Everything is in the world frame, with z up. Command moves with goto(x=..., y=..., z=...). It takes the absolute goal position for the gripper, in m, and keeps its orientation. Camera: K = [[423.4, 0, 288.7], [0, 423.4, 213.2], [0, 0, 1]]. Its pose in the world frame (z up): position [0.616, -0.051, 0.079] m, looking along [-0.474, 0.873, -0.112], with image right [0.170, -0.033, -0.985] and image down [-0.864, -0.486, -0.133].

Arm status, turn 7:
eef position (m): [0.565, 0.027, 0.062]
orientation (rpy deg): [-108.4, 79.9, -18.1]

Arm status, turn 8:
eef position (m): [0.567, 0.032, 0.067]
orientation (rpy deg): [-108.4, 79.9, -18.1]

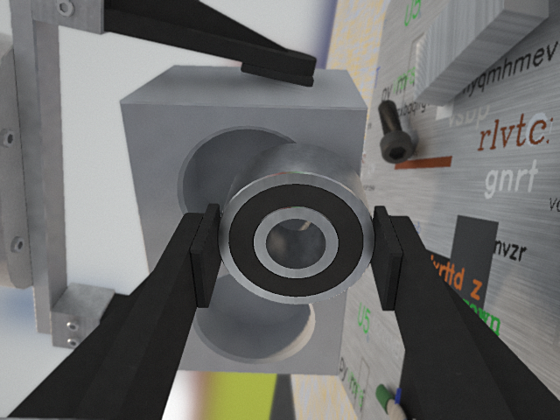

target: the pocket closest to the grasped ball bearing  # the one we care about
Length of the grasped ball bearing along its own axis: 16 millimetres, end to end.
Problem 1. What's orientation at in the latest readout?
[-108.4, 79.9, -18.1]

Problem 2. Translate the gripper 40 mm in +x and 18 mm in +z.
goto(x=0.607, y=0.032, z=0.085)

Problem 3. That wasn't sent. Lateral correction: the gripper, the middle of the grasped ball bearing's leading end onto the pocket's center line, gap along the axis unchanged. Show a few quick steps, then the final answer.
Now at [0.567, 0.032, 0.067]
Move by [0.000, 0.001, 0.012]
x: 0.567 + 0.000 = 0.567
y: 0.032 + 0.001 = 0.033
z: 0.067 + 0.012 = 0.079
Answer: goto(x=0.567, y=0.033, z=0.079)
